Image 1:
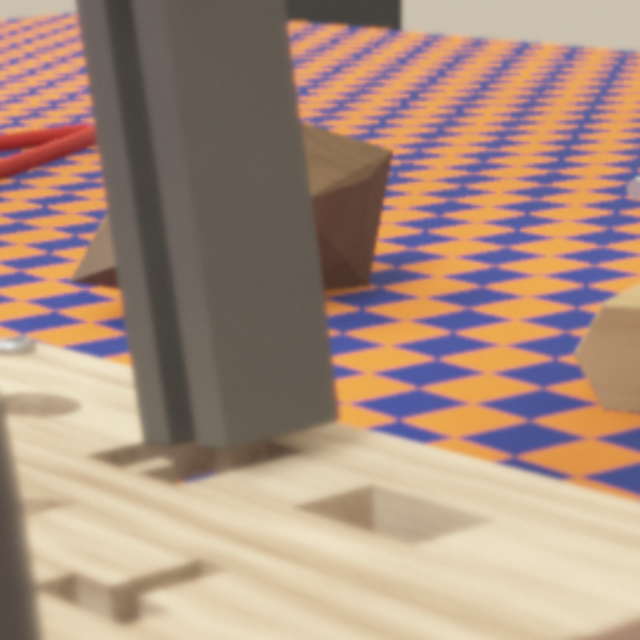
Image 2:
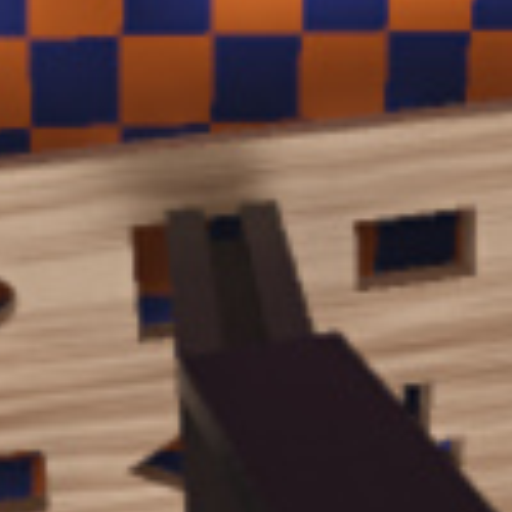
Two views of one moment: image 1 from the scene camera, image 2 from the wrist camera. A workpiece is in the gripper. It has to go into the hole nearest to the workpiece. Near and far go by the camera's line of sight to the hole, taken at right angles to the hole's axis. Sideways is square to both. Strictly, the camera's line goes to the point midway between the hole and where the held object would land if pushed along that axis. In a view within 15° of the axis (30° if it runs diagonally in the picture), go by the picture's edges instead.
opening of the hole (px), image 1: [195, 453]
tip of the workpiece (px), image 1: [241, 433]
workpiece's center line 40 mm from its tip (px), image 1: [185, 40]
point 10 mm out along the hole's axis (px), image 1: [189, 359]
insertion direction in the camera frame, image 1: [0.05, 0.95, 0.31]
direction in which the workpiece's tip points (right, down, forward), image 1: [0.14, 0.97, 0.21]
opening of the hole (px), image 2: [196, 277]
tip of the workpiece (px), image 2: [224, 256]
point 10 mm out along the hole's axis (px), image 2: [209, 305]
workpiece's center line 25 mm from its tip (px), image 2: [237, 331]
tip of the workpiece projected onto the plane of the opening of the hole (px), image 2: [221, 251]
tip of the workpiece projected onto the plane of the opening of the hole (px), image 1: [242, 453]

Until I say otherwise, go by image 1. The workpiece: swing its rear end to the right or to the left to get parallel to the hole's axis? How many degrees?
right, 5 degrees

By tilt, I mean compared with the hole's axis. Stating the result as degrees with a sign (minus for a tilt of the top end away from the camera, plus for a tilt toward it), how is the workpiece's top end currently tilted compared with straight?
-6°

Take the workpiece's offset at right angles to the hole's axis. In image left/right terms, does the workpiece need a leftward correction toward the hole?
Yes

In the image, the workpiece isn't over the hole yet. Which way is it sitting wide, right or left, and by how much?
Right, 4.9 mm

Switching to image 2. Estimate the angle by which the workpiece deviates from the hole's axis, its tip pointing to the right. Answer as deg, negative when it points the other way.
+7
